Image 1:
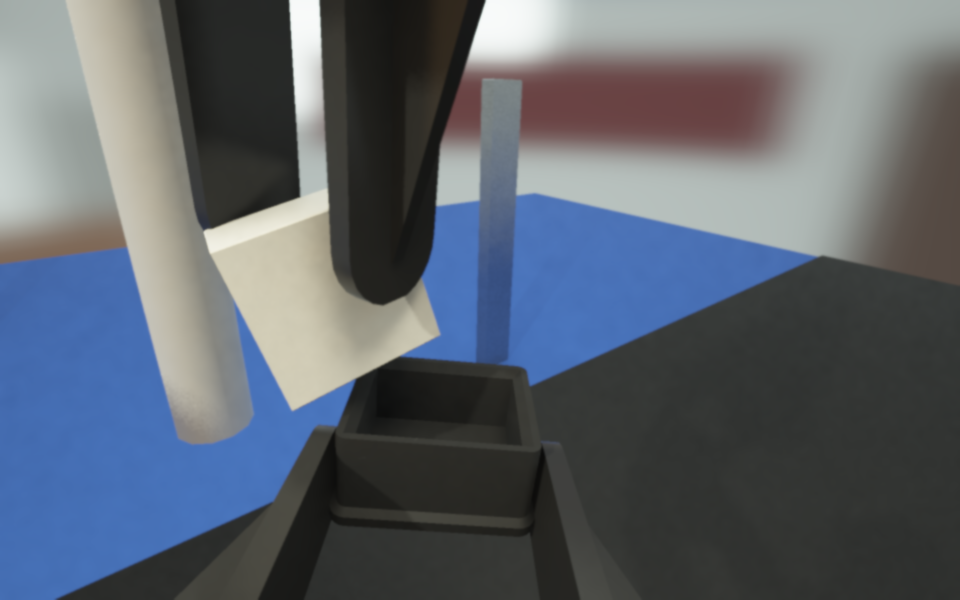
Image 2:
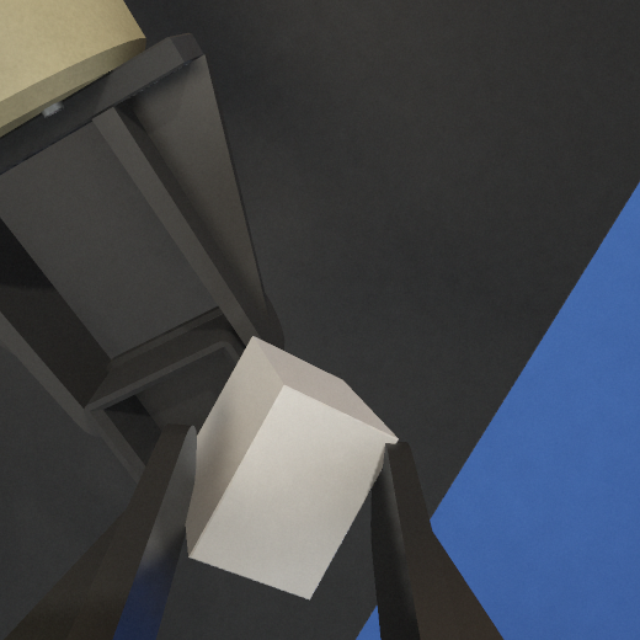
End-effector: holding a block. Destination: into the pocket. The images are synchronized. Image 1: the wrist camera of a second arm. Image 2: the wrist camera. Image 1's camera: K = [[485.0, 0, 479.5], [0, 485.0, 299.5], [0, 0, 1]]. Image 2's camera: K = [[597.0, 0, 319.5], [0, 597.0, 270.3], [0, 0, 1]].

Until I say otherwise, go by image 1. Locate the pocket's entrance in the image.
(443, 396)

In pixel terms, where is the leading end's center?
(354, 351)

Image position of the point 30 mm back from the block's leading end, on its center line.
(302, 229)

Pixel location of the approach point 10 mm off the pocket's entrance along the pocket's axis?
(446, 360)

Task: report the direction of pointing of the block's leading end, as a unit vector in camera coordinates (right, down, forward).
[0.24, 0.87, 0.42]

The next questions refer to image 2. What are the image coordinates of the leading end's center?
(263, 421)

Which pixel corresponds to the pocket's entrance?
(188, 426)

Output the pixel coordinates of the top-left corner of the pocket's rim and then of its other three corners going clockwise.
(100, 414), (221, 356), (275, 439), (158, 491)

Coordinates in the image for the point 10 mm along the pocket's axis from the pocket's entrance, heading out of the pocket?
(178, 452)

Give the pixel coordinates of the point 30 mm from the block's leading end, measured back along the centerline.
(292, 485)

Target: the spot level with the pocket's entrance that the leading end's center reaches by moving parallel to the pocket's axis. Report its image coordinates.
(267, 400)

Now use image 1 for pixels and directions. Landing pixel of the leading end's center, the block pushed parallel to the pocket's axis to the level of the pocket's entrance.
(353, 383)

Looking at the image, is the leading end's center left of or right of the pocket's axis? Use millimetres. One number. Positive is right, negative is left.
-21.1

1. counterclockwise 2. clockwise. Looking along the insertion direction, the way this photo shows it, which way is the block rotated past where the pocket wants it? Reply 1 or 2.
1

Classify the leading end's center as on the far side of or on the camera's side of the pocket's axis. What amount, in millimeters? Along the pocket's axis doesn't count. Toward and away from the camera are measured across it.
Far side, 4.8 mm

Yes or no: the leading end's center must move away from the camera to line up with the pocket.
No

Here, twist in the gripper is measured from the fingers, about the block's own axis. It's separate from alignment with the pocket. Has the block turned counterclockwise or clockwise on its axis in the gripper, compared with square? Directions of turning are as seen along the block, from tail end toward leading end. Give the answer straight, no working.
Clockwise

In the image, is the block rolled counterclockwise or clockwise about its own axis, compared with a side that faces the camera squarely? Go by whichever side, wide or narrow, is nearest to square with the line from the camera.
Counterclockwise

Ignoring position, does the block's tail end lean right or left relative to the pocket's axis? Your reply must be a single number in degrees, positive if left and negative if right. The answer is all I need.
20

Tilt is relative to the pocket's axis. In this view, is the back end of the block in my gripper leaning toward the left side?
Yes

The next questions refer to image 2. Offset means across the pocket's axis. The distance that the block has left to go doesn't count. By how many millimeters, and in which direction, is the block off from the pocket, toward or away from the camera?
13.3 mm toward the camera

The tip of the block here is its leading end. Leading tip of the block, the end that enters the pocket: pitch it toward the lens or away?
Toward the lens
